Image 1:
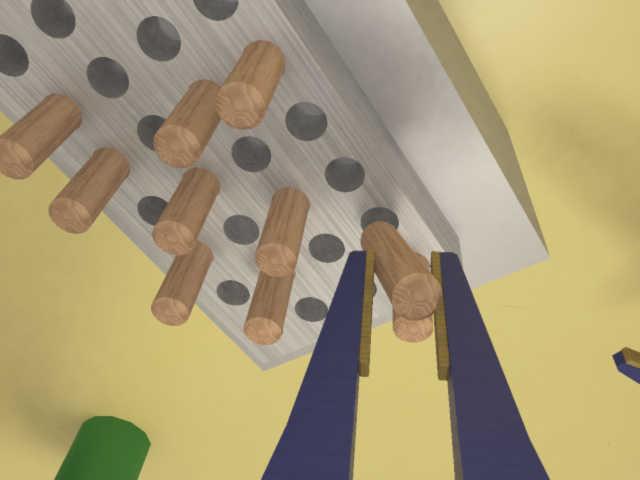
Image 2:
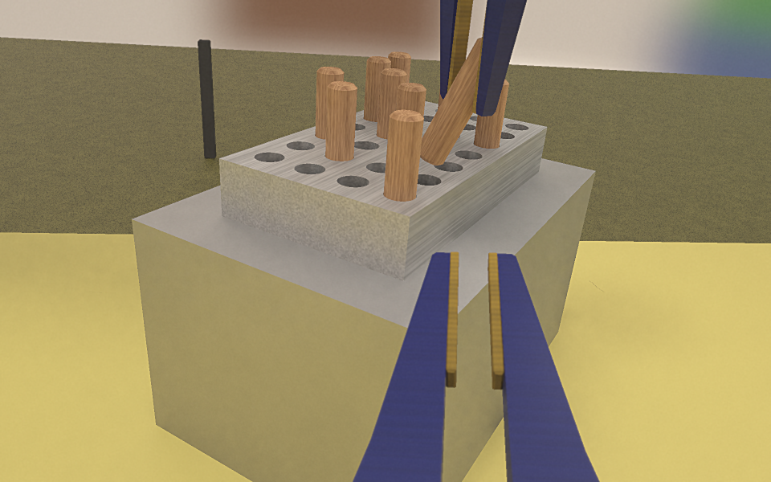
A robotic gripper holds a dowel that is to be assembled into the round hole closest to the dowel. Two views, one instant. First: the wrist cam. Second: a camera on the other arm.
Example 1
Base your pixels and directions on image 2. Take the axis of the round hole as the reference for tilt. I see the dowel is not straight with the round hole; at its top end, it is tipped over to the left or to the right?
It is tipped to the right.
